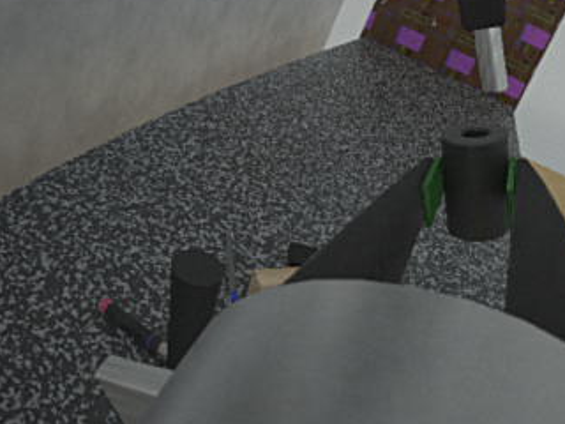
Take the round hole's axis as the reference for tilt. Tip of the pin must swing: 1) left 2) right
1
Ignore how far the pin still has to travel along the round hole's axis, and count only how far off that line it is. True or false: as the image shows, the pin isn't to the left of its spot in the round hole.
True
